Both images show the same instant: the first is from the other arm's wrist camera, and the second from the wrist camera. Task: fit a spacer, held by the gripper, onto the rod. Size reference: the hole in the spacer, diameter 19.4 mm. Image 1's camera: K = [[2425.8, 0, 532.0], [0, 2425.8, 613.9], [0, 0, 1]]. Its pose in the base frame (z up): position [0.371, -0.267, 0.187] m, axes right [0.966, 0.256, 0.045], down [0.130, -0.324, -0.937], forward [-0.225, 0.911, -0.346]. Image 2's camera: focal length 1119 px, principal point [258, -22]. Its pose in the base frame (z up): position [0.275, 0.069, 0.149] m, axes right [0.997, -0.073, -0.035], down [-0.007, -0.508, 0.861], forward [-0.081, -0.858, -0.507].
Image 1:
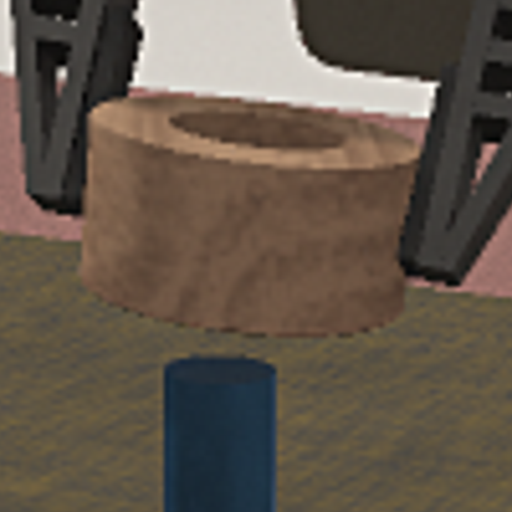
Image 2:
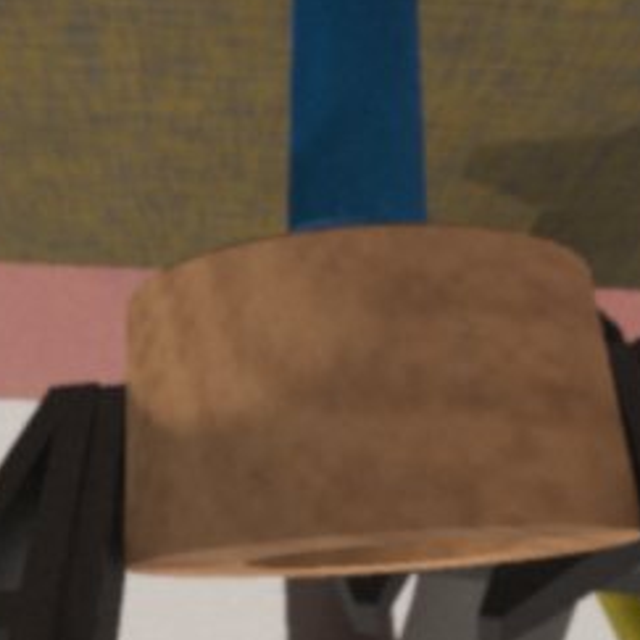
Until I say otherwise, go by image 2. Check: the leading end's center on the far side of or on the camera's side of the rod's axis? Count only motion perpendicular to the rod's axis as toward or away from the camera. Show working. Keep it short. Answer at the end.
Image 2: leading end at [355, 298], rod at [357, 238]
Image 1: leading end at [243, 292], rod at [220, 369]
Let g be the gap along the axis, d the offset away from image 2's camera, and s the offset to the right in image 2
s ≈ -0.2 mm
In image 2 it looks 4.5 mm out along the axis: 0.95 g + 0.3 d = 4.5
In image 1 it looks 8.6 mm out along the axis: 0.97 g - 0.24 d - 0.09 s = 8.6
Solving: g = 7.0 mm, d = -7.3 mm
Final answer: Camera's side

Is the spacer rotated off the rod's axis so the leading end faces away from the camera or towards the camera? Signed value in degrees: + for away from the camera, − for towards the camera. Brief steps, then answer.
If it were straight, the spacer would be seen about 75° from end-on
It's seen about 75° from end-on
Its back end leans 75 - 75 = 0°
Final answer: 0

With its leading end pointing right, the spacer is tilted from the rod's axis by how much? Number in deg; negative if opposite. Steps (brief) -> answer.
Leading end at [355, 298]
10 mm back along its center line: [369, 434]
If it were straight, that would be at [357, 434]
The difference has a component of 12.2 px right
At about 13.62 px/mm, that's 12.2 / 13.62 = 0.9 mm
Its back end leans asin(0.9 / 10) = 5° that way, so its leading end points left
Final answer: -5

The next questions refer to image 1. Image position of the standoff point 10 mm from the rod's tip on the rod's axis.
[220, 279]

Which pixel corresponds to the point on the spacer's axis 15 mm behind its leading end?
[255, 157]

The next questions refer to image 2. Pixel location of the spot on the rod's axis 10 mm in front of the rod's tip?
[358, 357]

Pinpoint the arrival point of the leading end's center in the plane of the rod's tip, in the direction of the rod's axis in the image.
[355, 211]

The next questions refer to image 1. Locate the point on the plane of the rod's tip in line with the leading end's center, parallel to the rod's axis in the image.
[242, 354]

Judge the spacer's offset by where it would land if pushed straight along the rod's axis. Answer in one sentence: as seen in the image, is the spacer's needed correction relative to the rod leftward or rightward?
Its needed correction is leftward.
